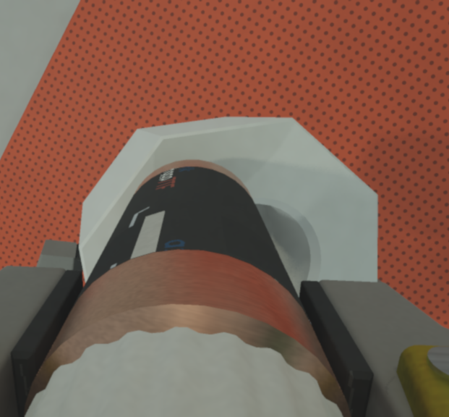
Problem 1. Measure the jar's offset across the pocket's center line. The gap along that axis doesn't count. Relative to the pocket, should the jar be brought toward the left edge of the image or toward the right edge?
It should be brought toward the right edge.

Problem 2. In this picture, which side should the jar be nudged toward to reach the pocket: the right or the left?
It should be nudged toward the right.

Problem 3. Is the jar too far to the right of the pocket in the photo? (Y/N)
N

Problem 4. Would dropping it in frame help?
Yes

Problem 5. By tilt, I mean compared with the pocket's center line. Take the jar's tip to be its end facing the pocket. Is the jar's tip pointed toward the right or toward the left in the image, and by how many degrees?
Toward the right, 14°

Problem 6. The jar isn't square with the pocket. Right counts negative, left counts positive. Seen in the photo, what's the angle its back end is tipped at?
14°

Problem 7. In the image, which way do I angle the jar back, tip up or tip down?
Tip down
